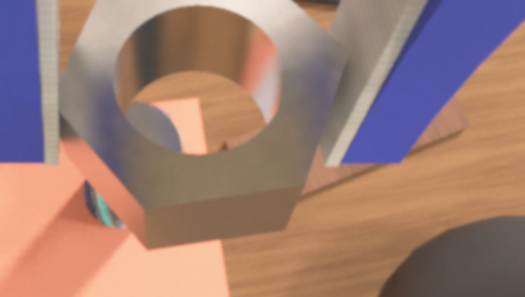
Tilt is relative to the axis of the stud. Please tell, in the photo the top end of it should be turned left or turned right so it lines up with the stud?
right

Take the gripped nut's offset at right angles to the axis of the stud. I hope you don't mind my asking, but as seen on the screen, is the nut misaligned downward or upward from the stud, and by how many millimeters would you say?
Downward, 6.3 mm

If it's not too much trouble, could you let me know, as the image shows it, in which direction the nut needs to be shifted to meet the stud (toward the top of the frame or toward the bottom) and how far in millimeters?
Toward the top of the frame, 6.3 mm

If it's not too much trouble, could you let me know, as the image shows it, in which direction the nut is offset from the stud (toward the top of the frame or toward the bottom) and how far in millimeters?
Toward the bottom of the frame, 6.3 mm

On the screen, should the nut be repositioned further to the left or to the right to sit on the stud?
It should be repositioned further to the left.

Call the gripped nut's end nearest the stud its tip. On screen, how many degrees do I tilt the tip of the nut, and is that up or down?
12°, up
